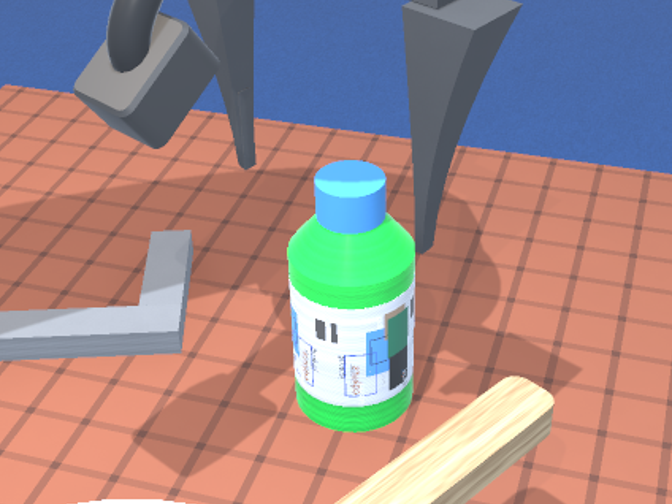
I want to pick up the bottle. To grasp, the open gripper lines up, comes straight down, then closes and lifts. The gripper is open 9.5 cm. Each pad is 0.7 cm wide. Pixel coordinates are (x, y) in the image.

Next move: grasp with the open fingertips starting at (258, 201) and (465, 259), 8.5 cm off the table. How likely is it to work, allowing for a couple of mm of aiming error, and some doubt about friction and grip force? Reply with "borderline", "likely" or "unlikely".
likely
